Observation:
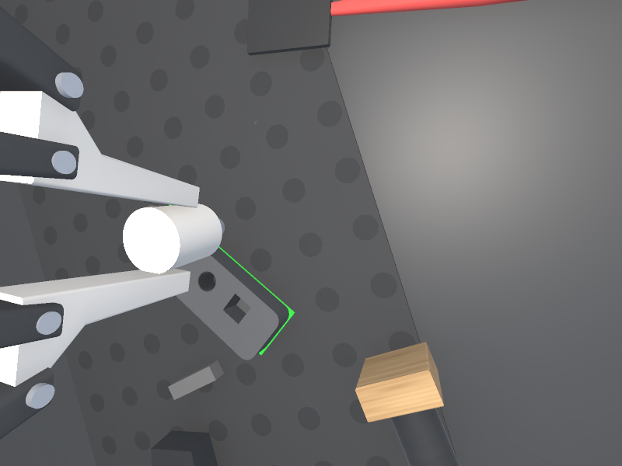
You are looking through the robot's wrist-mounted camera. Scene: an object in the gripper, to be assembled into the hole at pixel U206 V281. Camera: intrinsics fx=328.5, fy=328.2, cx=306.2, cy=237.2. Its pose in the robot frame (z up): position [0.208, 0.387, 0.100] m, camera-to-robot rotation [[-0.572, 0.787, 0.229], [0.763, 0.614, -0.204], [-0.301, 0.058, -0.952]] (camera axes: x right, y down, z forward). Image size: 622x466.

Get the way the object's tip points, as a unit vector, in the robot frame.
[-0.05, -0.08, -1.00]
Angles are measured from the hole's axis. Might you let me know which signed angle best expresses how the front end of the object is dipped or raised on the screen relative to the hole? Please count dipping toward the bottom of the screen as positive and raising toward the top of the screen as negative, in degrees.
-10°
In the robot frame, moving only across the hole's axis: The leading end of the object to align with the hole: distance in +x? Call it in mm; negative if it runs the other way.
+26.6
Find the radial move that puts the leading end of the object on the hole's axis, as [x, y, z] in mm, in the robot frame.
[26.6, 5.9, 2.8]
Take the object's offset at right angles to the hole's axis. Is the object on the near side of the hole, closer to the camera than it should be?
Yes
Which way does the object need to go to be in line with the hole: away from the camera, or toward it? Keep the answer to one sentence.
It needs to go away from the camera.
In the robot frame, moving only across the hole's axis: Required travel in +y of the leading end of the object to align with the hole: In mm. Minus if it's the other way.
+5.9
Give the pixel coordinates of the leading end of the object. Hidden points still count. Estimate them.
(216, 226)
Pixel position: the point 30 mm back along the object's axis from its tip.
(169, 237)
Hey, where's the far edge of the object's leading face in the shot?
(208, 227)
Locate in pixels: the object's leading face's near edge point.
(224, 226)
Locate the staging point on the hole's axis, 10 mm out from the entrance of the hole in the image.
(194, 283)
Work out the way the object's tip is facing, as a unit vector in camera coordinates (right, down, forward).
[0.26, -0.15, 0.95]
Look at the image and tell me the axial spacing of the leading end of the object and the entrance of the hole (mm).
12.7 mm
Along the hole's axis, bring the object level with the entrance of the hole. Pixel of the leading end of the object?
(230, 228)
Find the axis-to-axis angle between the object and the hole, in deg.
10°
